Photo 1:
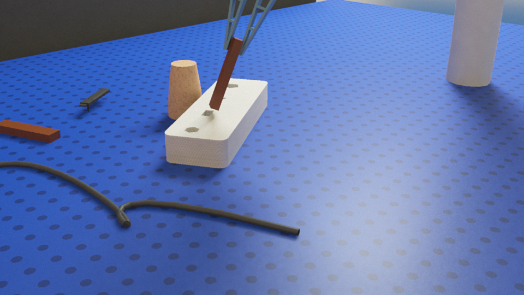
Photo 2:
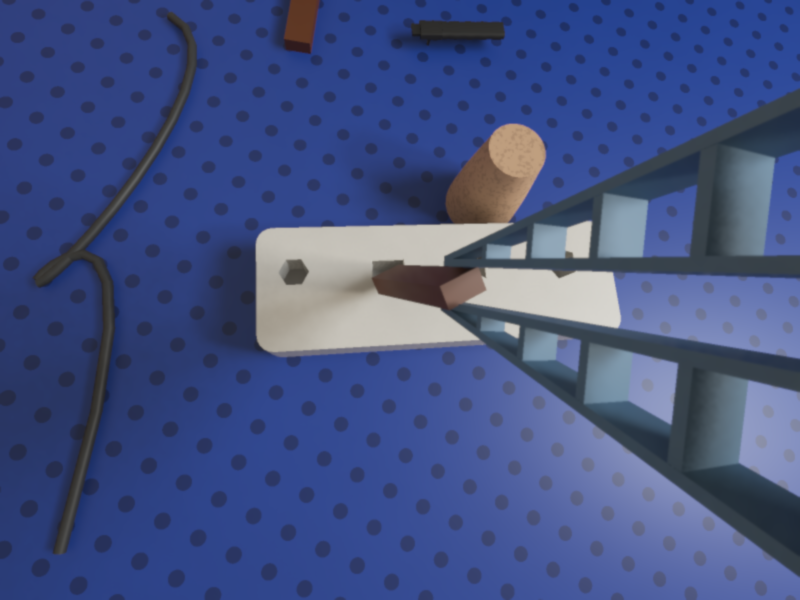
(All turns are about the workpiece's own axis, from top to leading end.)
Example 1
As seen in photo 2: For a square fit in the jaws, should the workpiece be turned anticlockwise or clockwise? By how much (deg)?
27.7 degrees clockwise

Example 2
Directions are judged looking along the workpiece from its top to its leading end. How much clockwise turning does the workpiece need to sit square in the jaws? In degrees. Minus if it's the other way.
27.7

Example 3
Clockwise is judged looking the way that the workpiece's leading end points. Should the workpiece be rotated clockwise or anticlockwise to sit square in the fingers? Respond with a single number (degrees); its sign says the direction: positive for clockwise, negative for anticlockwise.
27.7

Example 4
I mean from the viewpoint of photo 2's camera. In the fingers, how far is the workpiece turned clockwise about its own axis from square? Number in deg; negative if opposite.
-27.7

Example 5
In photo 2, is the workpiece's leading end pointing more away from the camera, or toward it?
away
